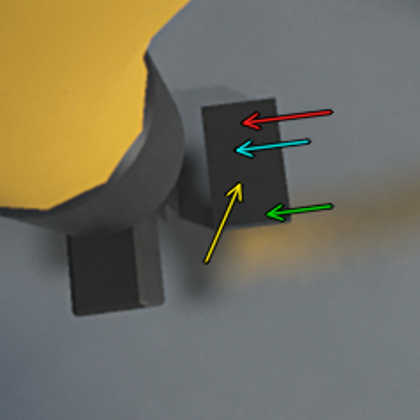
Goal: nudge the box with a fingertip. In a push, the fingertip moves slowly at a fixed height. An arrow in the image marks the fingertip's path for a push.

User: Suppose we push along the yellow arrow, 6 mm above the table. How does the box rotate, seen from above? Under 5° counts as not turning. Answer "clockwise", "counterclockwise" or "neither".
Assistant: neither

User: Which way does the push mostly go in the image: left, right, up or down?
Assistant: up
